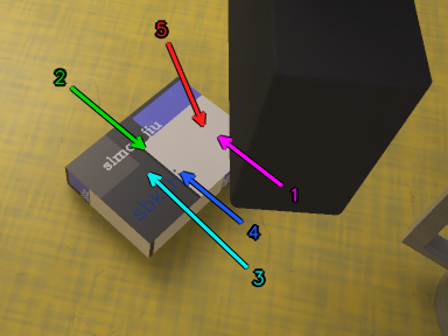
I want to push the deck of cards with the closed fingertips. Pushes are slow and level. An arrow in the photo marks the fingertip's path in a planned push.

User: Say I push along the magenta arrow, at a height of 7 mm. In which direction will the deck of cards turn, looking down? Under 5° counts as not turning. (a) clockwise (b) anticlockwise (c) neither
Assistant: b

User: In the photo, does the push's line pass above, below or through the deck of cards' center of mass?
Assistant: Above it

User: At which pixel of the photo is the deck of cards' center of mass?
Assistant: [164, 162]
